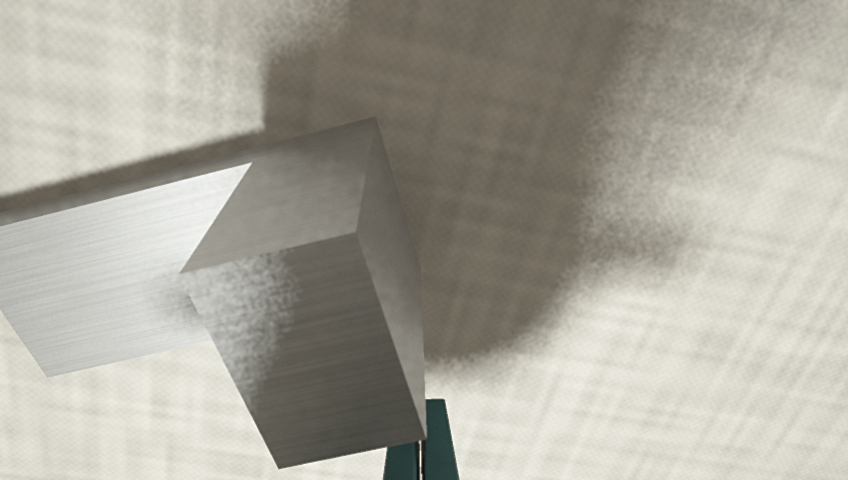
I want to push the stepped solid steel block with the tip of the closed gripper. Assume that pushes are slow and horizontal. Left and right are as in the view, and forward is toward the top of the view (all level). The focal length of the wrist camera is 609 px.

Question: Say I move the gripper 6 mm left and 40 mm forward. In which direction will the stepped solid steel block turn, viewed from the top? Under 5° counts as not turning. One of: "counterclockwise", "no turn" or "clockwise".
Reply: counterclockwise

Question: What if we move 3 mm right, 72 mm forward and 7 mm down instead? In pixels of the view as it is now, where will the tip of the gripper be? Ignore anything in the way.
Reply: (432, 127)
